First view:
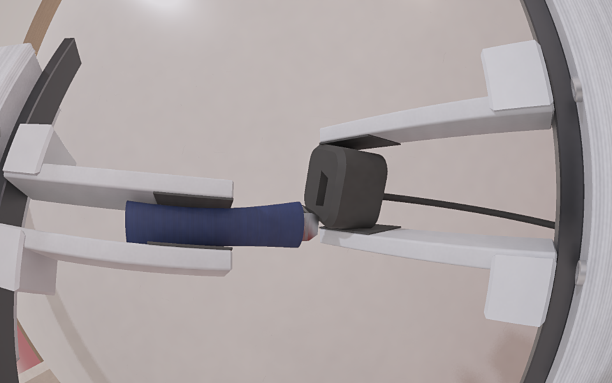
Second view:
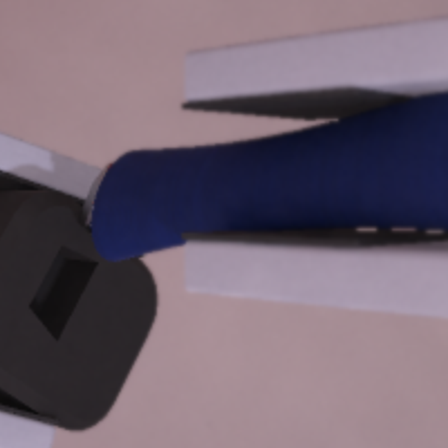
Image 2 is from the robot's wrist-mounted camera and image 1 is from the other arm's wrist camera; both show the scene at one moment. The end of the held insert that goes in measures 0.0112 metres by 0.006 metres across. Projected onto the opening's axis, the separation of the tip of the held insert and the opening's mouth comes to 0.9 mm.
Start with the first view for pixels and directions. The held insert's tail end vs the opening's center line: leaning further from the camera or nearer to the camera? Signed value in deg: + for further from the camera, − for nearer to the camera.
-7

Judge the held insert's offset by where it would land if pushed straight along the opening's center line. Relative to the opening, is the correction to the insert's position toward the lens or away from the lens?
Toward the lens

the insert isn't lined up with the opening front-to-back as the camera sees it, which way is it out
back, away from the camera

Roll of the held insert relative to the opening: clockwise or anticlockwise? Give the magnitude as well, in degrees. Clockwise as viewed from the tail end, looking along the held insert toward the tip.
5° anticlockwise

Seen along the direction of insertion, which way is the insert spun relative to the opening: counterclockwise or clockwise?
It's spun counterclockwise.
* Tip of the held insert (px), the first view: x=315, y=224
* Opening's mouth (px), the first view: x=321, y=190
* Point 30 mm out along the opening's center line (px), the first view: x=223, y=180
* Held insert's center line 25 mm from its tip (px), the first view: x=235, y=227
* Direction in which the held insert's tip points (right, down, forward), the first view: [0.89, 0.01, 0.45]
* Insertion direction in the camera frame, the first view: [0.94, 0.09, 0.33]
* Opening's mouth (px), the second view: x=62, y=288
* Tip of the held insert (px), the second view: x=96, y=209
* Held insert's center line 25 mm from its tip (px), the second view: x=235, y=188
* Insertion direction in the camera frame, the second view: [-0.68, -0.03, 0.74]
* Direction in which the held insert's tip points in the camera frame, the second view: [-0.60, 0.09, 0.79]
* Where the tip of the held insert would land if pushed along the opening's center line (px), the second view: x=91, y=209
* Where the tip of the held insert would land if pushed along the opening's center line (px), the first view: x=318, y=224

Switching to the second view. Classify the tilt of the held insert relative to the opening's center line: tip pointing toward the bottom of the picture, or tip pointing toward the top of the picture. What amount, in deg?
6° down

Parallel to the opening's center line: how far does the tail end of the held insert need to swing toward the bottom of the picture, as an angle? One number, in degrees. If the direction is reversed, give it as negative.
+6
